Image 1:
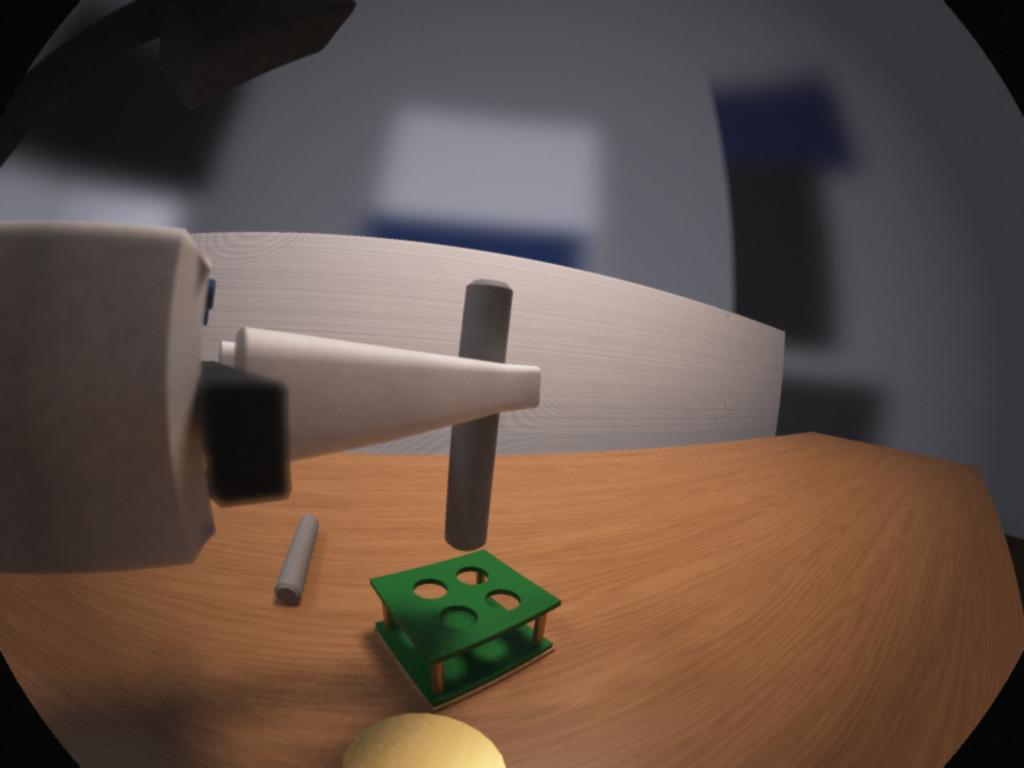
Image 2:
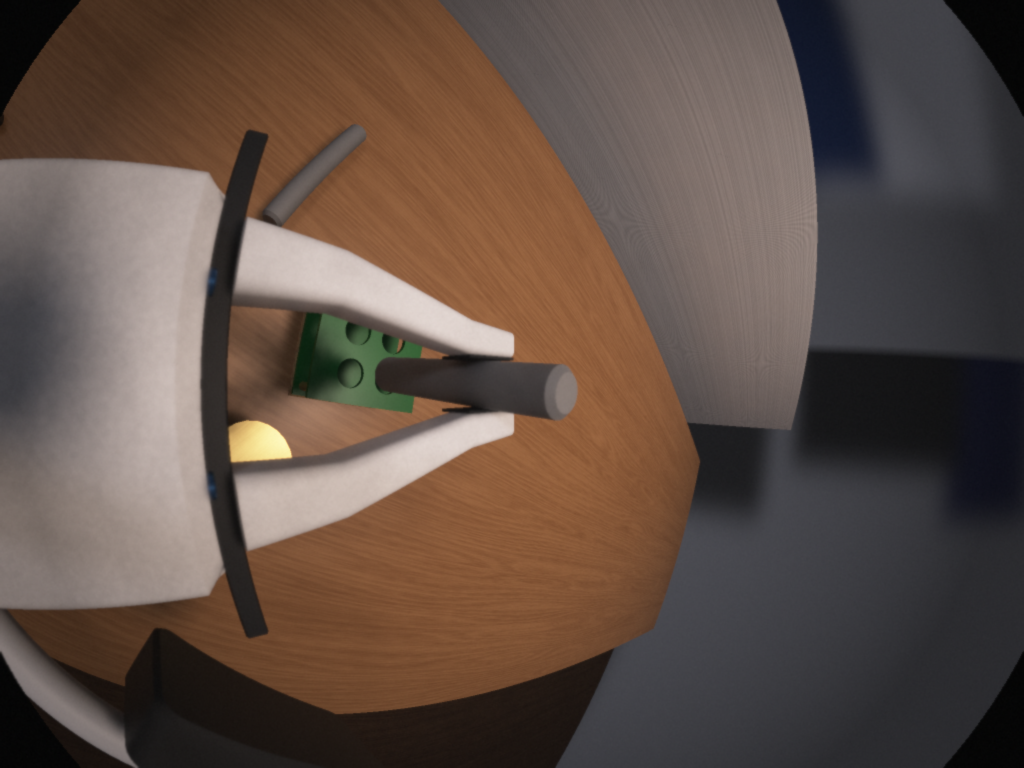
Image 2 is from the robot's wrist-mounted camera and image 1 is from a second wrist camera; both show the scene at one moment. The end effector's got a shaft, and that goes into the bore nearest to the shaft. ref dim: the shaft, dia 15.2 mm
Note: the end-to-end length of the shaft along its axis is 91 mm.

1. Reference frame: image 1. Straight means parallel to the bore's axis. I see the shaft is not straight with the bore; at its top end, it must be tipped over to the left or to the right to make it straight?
It must be tipped to the left.
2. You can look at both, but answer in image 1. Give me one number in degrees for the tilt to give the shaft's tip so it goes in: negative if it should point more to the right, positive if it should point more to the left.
-1.6°
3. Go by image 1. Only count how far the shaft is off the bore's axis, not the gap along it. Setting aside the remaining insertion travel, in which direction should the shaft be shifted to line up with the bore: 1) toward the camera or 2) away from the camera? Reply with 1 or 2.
1
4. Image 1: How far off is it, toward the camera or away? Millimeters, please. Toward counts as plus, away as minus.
-1.7 mm
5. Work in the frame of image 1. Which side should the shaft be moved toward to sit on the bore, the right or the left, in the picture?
left
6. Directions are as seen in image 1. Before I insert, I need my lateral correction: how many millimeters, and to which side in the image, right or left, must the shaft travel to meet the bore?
1.6 mm, left
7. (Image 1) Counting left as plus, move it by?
1.6 mm
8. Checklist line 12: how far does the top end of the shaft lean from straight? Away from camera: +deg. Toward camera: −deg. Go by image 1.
-1.6°
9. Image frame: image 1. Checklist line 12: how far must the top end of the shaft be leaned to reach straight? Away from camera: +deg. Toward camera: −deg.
1.6°
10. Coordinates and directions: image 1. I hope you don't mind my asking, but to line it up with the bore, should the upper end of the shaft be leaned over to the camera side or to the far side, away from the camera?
Far side
